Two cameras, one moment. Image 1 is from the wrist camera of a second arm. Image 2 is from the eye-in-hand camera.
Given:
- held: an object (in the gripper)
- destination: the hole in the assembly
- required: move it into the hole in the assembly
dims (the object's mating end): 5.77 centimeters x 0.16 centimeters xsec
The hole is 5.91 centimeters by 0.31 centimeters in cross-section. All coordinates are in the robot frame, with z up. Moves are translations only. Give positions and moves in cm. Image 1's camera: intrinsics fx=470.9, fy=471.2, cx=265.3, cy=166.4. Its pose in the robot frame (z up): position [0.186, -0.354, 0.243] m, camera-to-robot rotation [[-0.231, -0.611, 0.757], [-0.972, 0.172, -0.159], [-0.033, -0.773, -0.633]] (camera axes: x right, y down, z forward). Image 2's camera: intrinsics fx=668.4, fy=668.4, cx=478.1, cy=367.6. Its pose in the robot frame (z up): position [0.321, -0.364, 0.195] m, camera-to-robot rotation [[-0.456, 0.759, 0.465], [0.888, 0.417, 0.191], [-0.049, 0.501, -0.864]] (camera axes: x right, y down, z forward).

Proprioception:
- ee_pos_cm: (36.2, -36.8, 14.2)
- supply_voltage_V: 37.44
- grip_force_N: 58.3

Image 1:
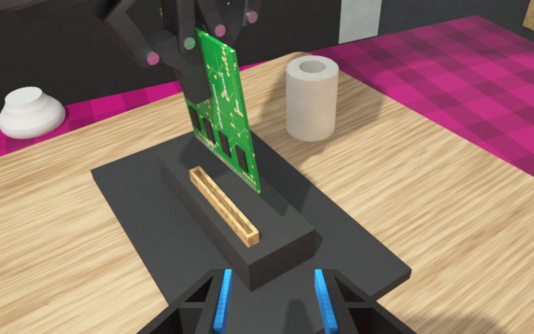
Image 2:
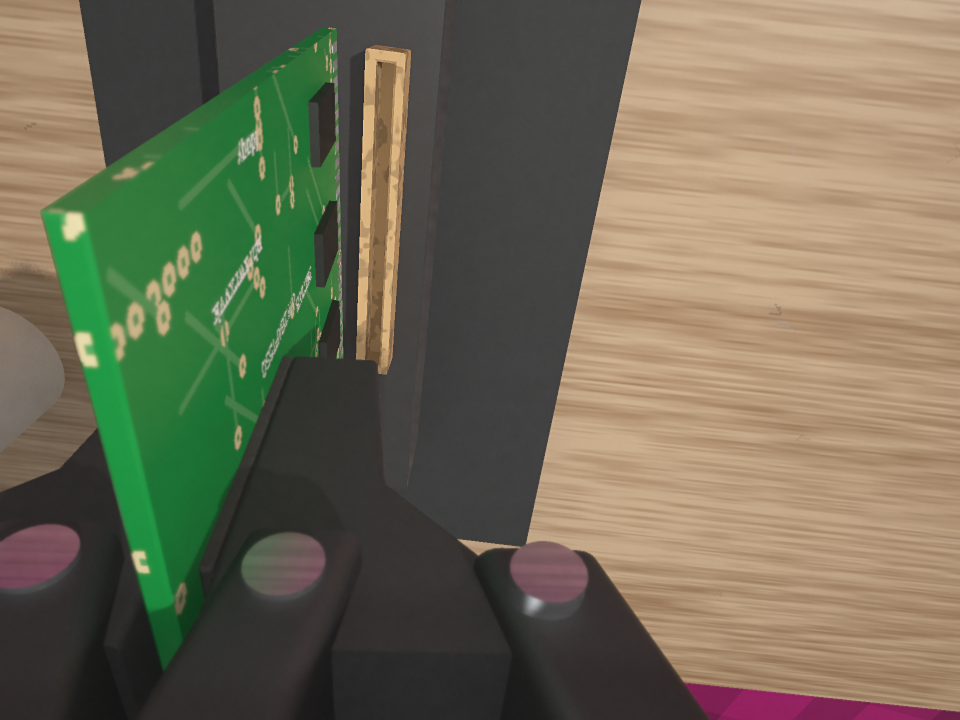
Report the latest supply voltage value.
37.44 V
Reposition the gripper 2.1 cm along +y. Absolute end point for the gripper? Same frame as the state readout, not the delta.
(36.2, -34.7, 14.2)
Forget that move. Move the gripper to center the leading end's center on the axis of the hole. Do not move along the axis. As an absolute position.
(36.9, -36.4, 14.2)
